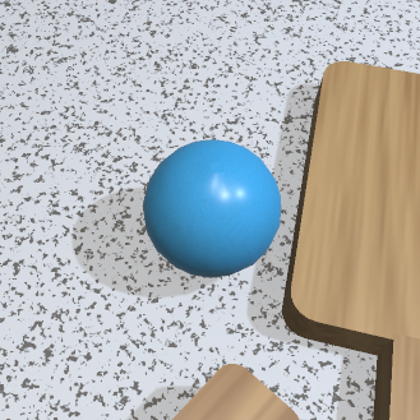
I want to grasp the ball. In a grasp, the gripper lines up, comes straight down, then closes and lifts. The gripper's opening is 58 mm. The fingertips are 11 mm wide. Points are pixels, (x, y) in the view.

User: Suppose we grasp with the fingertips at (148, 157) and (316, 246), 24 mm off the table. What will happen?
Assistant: It's held firmly, and lifts cleanly.
